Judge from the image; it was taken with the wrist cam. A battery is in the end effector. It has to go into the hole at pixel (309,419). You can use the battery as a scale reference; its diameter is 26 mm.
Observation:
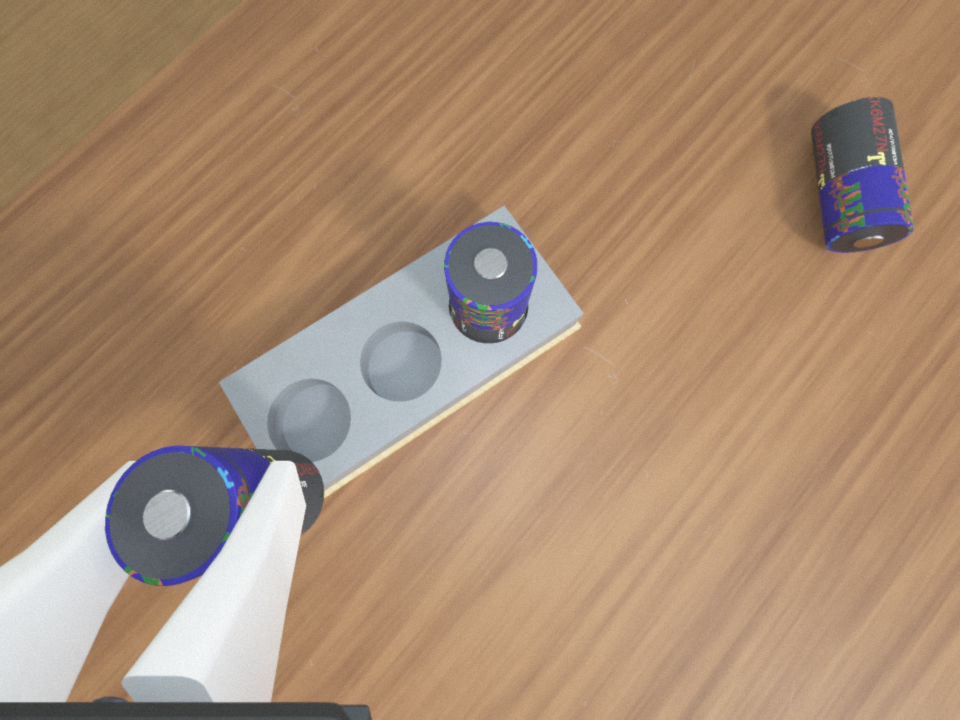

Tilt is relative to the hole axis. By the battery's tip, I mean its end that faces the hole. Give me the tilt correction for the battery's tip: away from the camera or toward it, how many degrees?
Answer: Away from the camera, 2°

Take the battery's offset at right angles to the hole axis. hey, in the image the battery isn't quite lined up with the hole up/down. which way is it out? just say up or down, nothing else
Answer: down

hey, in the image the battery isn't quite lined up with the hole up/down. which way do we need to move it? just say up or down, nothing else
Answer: up
